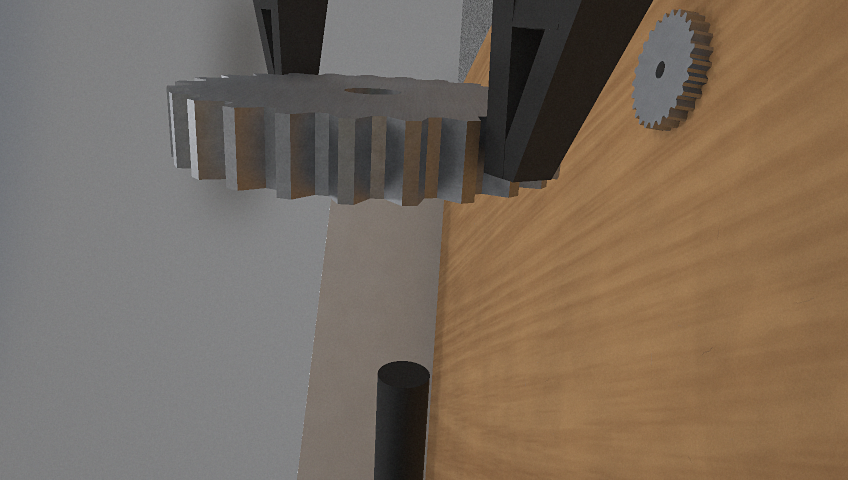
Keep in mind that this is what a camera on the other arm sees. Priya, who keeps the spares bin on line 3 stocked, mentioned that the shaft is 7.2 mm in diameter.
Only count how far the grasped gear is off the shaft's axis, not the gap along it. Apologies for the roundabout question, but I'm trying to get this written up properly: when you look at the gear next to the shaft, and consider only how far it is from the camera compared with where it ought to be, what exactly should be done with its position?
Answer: Move it closer to the camera

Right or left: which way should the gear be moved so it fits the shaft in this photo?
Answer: right

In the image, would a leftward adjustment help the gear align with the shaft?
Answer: No

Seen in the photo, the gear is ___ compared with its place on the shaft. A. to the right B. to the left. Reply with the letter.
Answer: B
